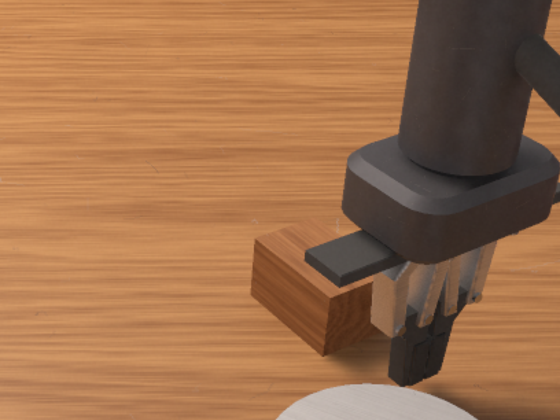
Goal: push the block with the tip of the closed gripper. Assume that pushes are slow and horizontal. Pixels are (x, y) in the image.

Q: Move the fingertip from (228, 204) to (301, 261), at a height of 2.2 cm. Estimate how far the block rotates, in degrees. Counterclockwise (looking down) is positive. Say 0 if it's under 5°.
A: 0
